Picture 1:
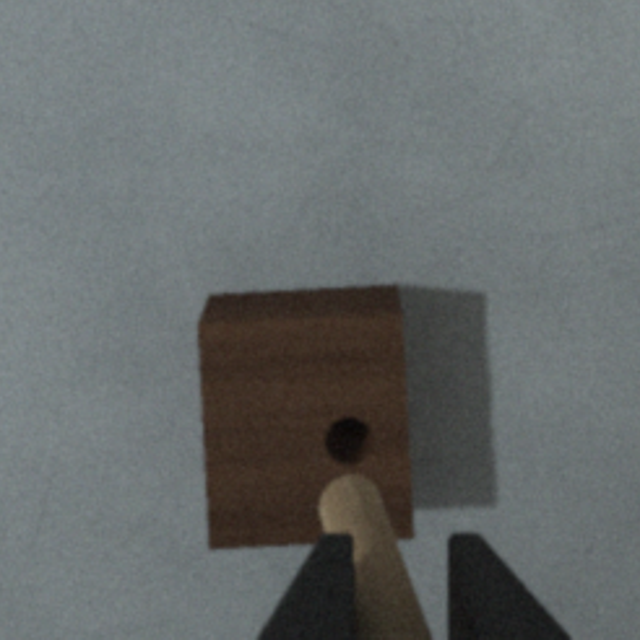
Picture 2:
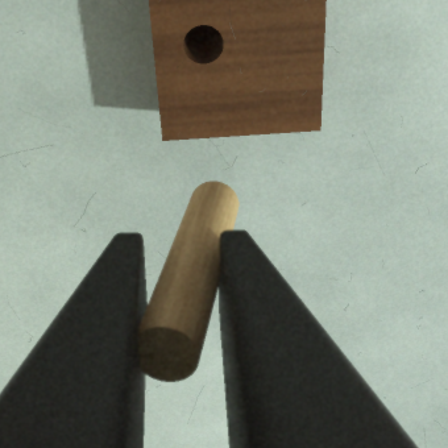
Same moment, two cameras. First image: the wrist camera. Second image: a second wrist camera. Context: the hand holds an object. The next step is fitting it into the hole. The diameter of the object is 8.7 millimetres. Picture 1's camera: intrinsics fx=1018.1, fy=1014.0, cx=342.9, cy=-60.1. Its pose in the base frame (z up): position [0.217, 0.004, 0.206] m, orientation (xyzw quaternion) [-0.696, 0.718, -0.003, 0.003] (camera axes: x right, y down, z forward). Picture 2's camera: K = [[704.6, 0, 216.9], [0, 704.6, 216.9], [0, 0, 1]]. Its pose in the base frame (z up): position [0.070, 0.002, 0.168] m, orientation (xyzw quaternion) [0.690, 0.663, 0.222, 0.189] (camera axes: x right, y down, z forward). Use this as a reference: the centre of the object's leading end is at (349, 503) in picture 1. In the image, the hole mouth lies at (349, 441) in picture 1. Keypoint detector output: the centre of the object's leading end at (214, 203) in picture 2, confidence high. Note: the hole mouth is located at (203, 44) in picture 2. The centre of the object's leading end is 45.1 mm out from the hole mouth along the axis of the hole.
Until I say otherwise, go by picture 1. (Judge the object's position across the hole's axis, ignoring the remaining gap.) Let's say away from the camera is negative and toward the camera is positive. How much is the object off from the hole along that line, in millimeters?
+13.0 mm

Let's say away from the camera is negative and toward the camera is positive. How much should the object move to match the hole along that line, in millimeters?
-13.0 mm

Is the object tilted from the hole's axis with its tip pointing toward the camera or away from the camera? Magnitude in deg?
toward, 6°

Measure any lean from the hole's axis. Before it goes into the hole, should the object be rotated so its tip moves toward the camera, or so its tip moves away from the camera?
It should be rotated so its tip moves away from the camera.

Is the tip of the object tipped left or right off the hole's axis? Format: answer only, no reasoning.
left
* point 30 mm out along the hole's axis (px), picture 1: (350, 534)
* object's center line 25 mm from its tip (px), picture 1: (392, 638)
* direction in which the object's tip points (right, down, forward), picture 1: [-0.20, -0.09, 0.98]
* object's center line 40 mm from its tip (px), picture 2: (169, 340)
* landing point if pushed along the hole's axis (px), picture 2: (204, 98)
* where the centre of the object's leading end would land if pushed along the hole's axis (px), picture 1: (348, 371)

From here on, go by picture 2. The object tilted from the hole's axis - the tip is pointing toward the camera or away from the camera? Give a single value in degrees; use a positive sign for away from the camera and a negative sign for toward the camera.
7

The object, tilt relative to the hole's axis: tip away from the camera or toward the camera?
away
